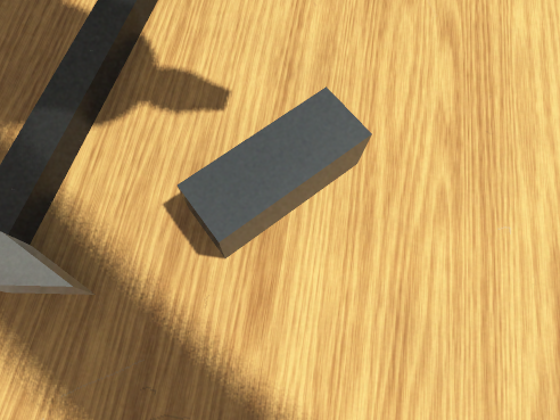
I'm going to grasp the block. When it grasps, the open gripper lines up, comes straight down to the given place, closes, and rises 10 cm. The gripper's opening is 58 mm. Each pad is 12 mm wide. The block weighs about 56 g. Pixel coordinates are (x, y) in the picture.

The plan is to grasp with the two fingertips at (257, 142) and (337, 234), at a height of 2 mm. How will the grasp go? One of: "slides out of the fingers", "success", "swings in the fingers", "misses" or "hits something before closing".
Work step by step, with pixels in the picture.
Way in: clear.
The fingers overlap it by 25 mm from their tips.
Width at the pads: 28 mm
Once gripped, the pads press on it head-on.
Weight: about 56 g
Center of mass: (275, 173), 7 mm horizontally from the middle of where it's gripped
The pads can hold that.
Answer: success
